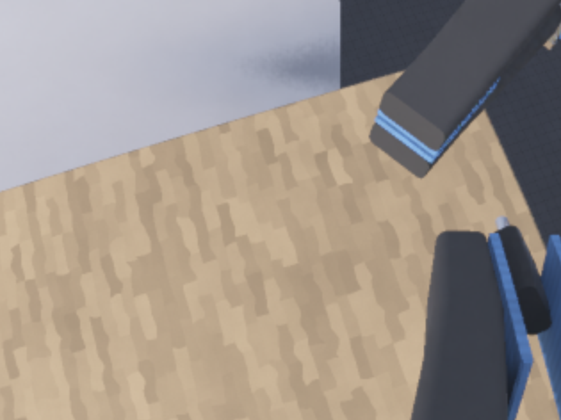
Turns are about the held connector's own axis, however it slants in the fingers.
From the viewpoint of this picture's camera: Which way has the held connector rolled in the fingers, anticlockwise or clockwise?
anticlockwise
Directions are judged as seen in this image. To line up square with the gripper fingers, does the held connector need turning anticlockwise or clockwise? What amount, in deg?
clockwise, 31.4°
